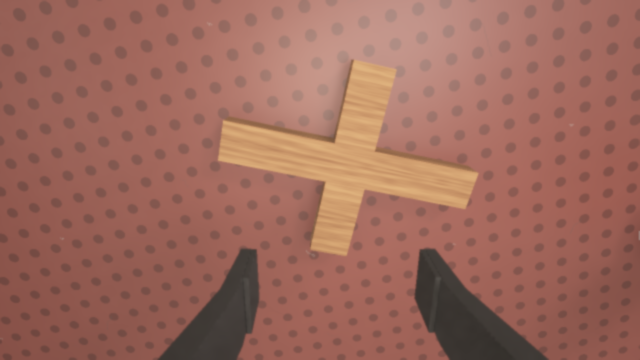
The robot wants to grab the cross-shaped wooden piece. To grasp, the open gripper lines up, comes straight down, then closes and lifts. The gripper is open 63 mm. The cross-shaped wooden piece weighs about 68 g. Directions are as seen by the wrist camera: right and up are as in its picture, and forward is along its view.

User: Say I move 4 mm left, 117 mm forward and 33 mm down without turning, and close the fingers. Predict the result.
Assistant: The fingers miss it, and close on air.

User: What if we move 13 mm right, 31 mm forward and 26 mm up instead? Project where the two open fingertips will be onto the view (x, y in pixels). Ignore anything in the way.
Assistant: [297, 202] and [427, 203]

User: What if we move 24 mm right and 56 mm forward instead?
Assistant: [319, 248] and [433, 247]

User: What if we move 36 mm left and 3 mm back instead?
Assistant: [164, 276] and [326, 275]

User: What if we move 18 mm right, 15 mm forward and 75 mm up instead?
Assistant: [305, 93] and [448, 94]
